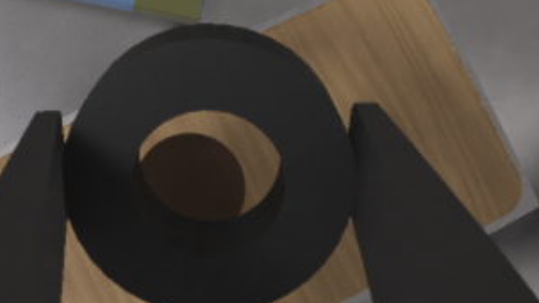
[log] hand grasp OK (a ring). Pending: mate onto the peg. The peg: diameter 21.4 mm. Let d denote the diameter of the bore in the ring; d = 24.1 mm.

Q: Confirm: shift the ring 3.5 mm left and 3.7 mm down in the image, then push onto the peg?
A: Not yet. Tilt the ring's rear end 3 degrees right and 27 degrees up in the image, pivoting on its leading end. Then make that move, and slide it straight on.

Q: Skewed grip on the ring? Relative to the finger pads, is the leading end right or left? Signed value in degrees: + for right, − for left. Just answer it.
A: +5

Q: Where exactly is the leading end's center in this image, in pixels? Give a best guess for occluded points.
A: (210, 156)

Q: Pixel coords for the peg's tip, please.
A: (189, 187)

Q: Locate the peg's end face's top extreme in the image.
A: (189, 132)

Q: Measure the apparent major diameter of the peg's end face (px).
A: 112 px

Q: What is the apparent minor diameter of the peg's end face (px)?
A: 110 px

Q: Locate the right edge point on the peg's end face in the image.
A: (245, 187)

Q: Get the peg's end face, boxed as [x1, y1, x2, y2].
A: [133, 132, 245, 243]

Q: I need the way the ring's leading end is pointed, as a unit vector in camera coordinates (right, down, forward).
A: [0.08, -0.37, 0.93]

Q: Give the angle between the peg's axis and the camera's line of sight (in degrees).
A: 6 degrees

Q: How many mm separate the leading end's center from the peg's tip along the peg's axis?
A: Can't tell exactly when looking along the axis: roughly 8 to 25 mm. A side view would settle it.

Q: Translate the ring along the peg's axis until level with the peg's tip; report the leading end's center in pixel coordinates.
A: (207, 168)
